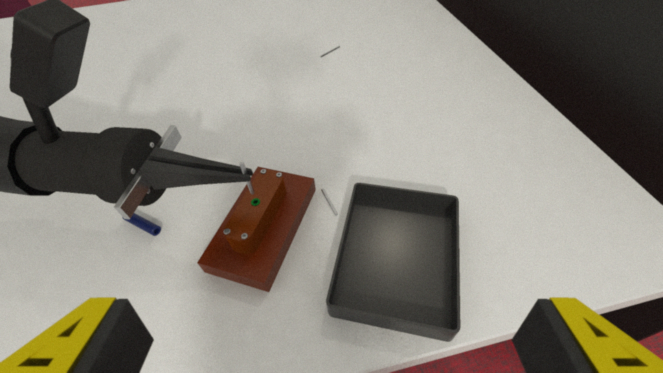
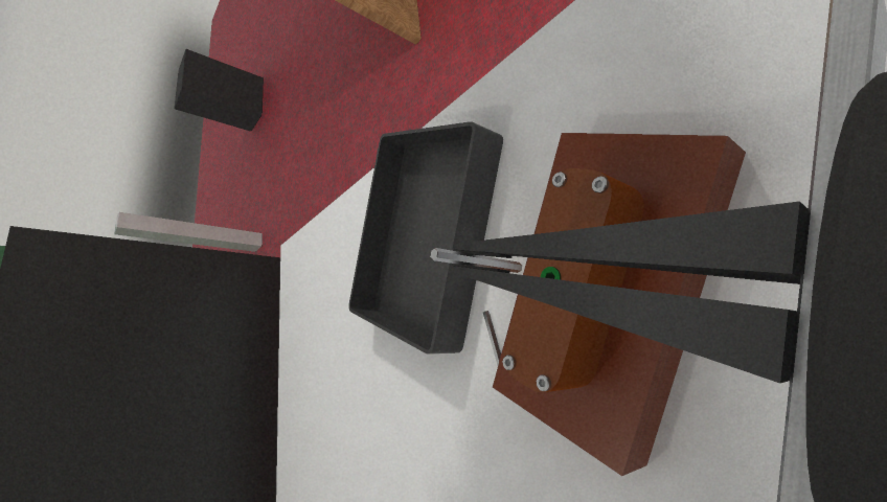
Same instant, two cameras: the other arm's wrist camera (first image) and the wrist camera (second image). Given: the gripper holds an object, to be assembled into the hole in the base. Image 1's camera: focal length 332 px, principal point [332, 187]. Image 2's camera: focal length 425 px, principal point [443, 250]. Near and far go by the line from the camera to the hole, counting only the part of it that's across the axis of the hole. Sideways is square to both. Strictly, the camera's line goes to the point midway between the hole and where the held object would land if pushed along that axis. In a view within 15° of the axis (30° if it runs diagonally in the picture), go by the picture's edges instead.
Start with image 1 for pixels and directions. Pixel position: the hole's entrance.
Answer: [255, 201]
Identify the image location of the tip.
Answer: [252, 193]
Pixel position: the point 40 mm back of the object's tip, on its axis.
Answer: [242, 164]
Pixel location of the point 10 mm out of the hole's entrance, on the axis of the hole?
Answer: [253, 195]
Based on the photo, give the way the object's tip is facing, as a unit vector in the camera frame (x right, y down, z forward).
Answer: [0.05, 0.64, 0.77]
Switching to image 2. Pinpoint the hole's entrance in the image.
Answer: [549, 278]
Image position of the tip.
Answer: [518, 267]
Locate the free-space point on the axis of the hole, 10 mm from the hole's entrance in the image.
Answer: [534, 275]
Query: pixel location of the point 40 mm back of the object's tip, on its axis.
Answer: [438, 254]
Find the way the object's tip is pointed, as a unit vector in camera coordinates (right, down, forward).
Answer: [0.76, 0.13, 0.64]
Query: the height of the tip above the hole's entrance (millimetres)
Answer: 17.0 mm
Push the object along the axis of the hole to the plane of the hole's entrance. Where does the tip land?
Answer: [545, 271]
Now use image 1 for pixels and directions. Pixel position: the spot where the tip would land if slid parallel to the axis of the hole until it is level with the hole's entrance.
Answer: [257, 203]
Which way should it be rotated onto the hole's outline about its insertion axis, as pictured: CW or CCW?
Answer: CW
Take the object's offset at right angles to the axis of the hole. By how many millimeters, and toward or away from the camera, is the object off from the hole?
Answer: 3.1 mm toward the camera.
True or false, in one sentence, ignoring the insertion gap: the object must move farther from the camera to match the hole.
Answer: True, it must move farther from the camera.
